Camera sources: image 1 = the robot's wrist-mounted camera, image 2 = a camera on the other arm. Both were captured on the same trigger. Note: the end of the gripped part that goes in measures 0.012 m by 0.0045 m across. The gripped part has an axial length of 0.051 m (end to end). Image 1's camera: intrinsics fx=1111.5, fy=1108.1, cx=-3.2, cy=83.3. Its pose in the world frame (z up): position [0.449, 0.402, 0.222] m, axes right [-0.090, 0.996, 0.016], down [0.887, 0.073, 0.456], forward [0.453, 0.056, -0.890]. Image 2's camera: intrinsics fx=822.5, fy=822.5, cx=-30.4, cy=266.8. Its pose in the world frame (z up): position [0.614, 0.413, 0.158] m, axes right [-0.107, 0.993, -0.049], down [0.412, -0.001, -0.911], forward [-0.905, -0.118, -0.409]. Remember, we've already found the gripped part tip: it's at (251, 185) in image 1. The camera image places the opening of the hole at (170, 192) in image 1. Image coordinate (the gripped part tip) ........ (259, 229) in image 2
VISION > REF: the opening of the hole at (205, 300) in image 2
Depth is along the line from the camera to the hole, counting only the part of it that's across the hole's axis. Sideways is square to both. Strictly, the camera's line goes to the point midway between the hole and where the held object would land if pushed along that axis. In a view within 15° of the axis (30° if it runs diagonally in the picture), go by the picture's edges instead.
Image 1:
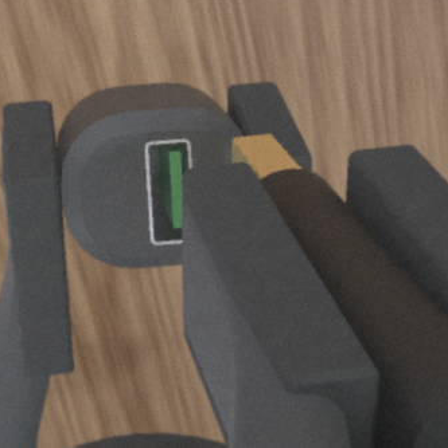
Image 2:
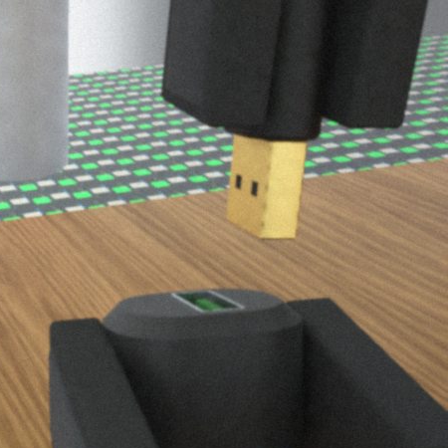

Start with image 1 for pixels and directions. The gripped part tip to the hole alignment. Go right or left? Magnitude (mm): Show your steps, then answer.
Tip at (251, 185), hole at (170, 192)
Gap along the axis ≈ 8.1 mm
Pushed straight in, it lands at (237, 165)
Its miss has a component of 71.5 px right
Scale that way ≈ 8.45 px/mm
Offset = 71.5 / 8.45 = 8.5 mm
Answer: Left, 8.5 mm

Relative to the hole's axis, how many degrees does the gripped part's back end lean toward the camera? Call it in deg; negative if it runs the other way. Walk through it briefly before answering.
If it were straight, the gripped part would be seen about 20° from end-on
It's seen about 29° from end-on
Its back end leans 29 - 20 = 9° away from the camera, so its tip points toward the camera
Answer: -9

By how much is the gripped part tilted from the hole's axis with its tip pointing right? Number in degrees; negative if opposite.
-1

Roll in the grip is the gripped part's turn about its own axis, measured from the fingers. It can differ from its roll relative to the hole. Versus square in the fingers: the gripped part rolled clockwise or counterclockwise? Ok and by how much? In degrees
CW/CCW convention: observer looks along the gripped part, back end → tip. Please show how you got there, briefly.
Across its tip, its midline runs from (232, 187) to (271, 182)
Square in the fingers, that would run from (232, 187) to (271, 182)
So it's rolled about 0°
Answer: 0°
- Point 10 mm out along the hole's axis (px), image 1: (182, 218)
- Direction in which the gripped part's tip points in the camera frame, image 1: [-0.07, -0.31, 0.95]
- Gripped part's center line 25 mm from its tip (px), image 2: (280, 26)
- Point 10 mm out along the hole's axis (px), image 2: (203, 221)
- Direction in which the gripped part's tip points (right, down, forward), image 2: [-0.01, 0.97, 0.26]
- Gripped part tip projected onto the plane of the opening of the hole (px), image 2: (260, 291)
